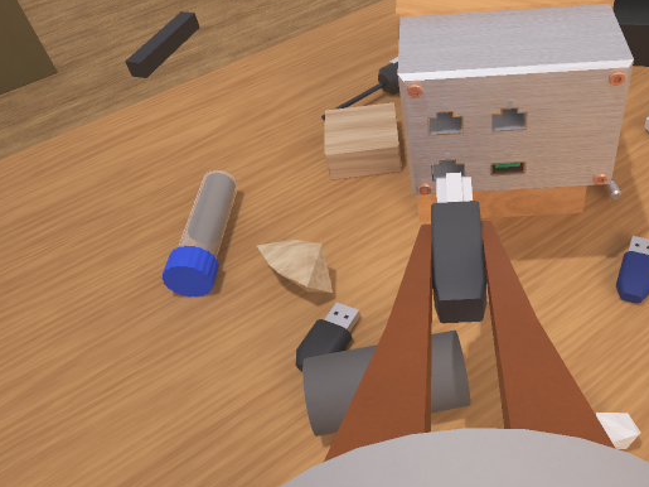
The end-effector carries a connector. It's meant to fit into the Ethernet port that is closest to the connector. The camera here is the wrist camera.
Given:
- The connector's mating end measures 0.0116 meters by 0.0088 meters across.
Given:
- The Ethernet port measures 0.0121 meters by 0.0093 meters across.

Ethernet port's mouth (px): [445, 125]
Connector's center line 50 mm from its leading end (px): [460, 300]
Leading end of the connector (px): [454, 184]

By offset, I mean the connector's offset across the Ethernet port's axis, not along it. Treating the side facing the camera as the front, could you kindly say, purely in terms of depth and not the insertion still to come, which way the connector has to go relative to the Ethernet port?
Toward the front

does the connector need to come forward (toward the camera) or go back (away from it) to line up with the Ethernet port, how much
forward, 4.0 mm
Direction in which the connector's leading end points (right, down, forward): [-0.02, -0.73, 0.68]
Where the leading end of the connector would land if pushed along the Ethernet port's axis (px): [451, 134]
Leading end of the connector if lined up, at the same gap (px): [447, 176]

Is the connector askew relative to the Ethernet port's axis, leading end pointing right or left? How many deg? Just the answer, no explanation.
0 degrees
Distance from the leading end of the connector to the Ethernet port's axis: 0.45 cm
